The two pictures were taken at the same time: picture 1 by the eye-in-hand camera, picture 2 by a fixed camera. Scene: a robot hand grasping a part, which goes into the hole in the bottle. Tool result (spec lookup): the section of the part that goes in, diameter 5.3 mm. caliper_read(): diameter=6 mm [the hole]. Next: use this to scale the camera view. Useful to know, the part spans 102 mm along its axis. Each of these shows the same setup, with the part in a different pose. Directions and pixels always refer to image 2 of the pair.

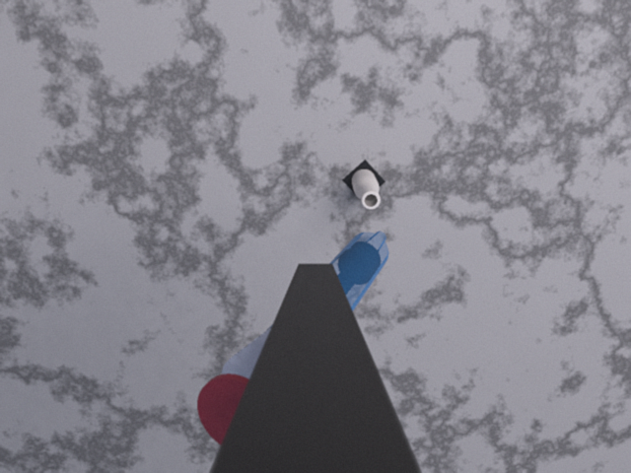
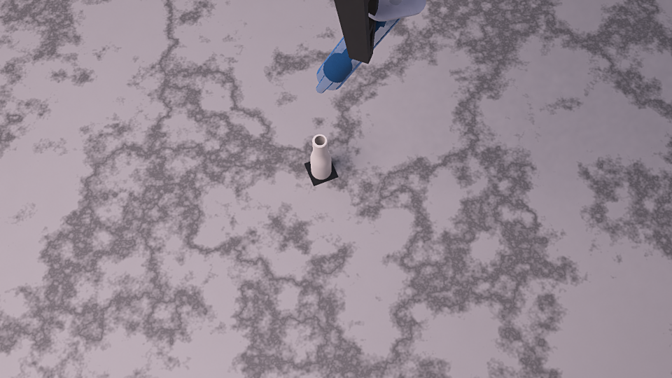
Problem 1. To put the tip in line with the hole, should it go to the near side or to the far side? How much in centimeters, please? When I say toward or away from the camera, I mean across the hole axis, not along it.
0.48 cm to the far side

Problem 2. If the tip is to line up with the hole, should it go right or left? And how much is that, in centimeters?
0.13 cm left

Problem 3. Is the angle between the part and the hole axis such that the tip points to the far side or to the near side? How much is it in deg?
7° to the far side

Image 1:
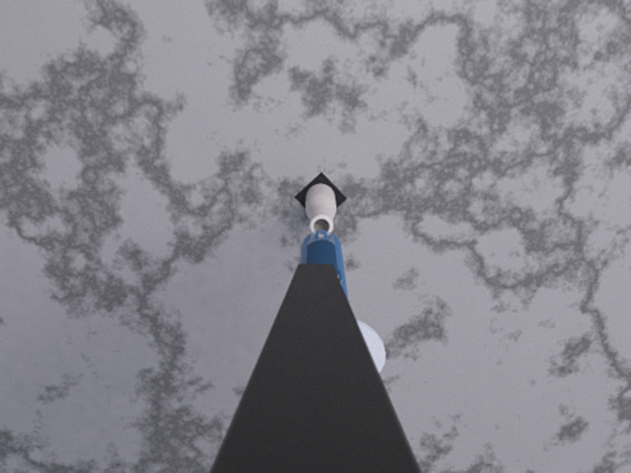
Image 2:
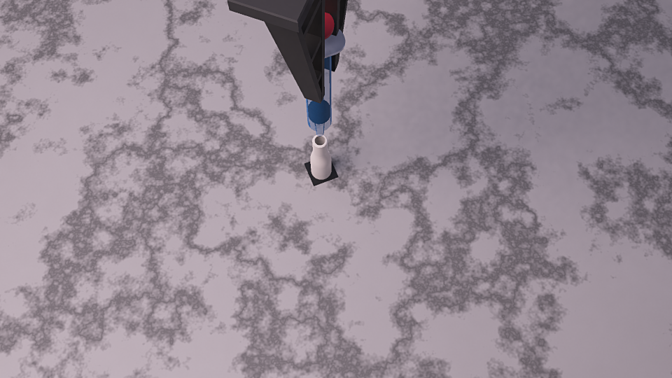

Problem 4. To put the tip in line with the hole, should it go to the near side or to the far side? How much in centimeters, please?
0.01 cm to the near side

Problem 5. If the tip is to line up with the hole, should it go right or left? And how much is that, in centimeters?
0.03 cm left

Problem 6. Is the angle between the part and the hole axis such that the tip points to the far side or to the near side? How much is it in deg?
0°

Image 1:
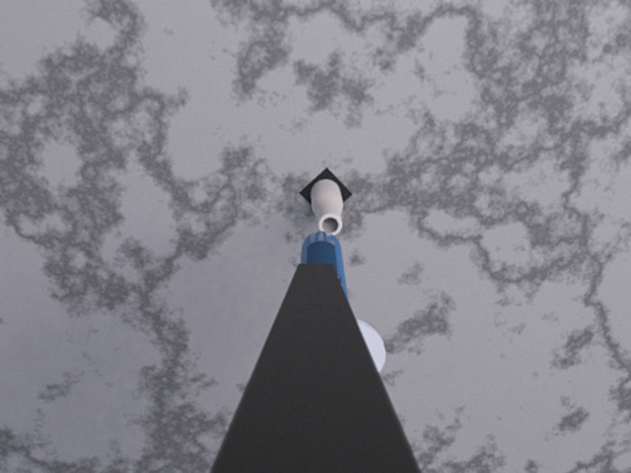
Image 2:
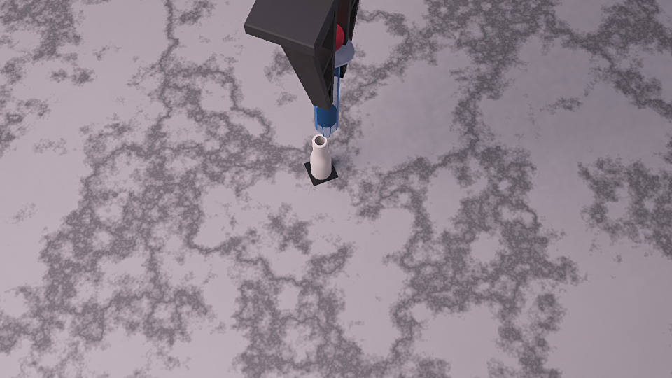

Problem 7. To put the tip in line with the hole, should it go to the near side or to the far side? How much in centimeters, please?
0.04 cm to the near side

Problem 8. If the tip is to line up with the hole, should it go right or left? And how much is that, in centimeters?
0.40 cm left

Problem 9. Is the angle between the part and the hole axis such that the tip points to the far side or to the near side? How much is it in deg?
2° to the far side

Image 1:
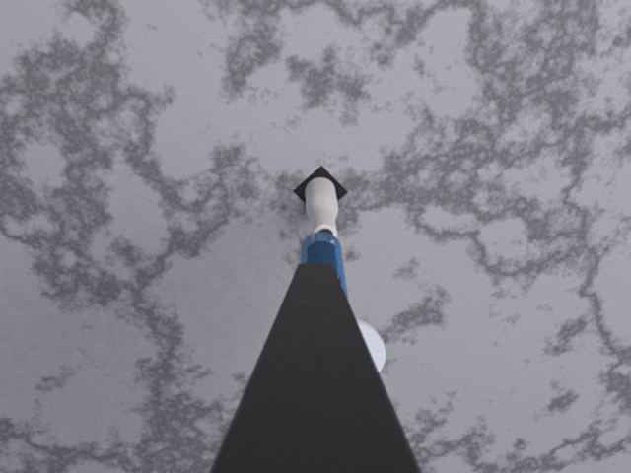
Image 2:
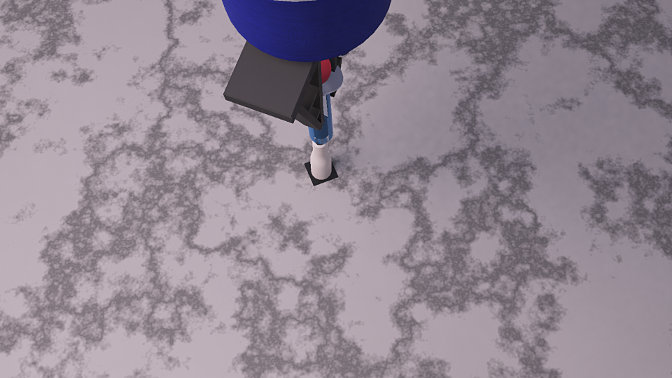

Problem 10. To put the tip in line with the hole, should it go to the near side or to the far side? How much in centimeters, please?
0.05 cm to the far side

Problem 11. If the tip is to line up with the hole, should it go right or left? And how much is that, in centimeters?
0.13 cm left

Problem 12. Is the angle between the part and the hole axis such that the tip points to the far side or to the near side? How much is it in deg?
8° to the far side
